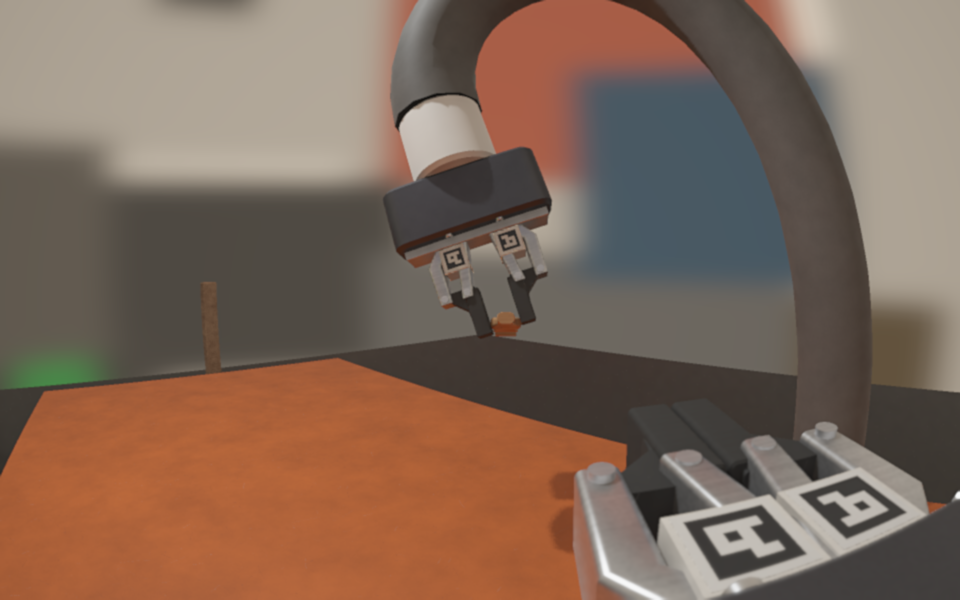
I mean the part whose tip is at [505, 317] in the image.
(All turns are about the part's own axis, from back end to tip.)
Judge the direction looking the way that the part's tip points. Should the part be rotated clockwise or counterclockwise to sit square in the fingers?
clockwise
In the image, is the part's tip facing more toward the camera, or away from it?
toward
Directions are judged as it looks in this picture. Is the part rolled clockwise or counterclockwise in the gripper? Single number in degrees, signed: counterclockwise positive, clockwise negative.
-18
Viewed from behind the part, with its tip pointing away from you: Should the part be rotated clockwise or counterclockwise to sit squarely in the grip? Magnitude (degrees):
18° clockwise
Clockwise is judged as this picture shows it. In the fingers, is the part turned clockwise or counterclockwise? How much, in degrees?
18° clockwise
